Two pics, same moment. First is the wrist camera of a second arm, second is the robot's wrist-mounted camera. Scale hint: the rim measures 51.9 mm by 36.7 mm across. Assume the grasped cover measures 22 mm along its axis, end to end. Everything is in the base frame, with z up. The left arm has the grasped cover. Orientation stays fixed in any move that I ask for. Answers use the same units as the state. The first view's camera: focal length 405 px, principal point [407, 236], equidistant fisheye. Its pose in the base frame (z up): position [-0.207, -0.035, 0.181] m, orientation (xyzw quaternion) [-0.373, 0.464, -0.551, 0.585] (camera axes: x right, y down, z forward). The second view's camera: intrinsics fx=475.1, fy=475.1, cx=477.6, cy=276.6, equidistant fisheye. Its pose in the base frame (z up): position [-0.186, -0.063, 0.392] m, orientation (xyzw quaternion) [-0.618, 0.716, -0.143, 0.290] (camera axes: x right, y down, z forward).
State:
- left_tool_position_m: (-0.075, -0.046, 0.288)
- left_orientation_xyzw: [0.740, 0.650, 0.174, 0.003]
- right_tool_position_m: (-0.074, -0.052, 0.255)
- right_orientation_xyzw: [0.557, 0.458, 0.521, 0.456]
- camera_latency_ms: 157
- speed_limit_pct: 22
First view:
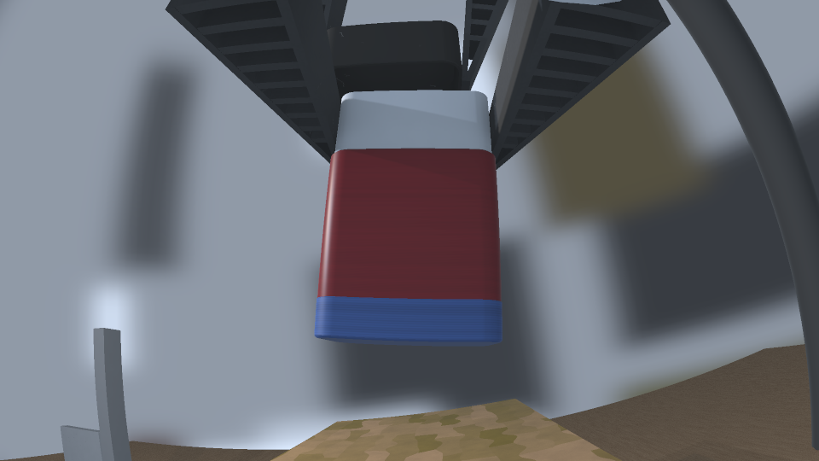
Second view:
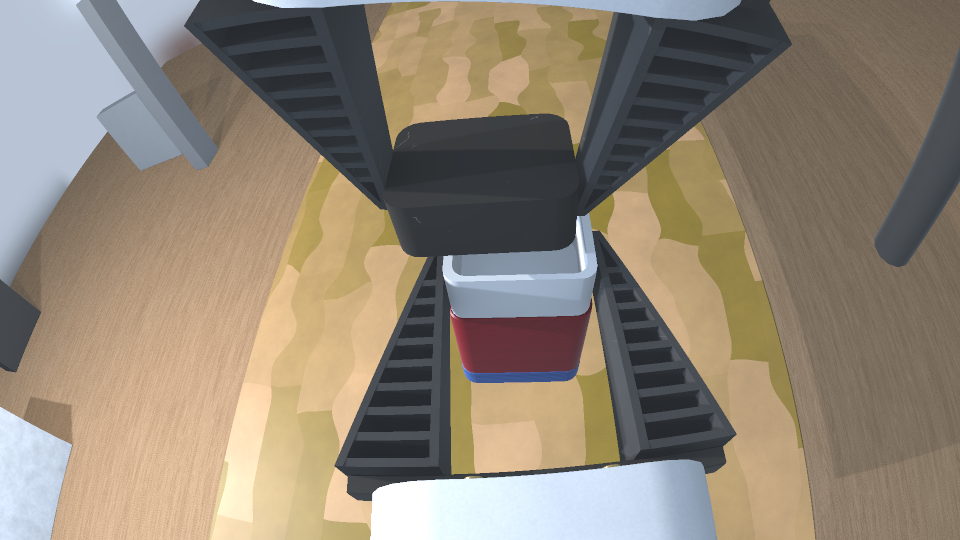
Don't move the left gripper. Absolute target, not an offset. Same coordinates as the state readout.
(-0.075, -0.046, 0.288)

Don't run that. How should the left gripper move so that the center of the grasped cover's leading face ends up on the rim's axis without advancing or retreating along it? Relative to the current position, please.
(-0.003, -0.010, -0.002)
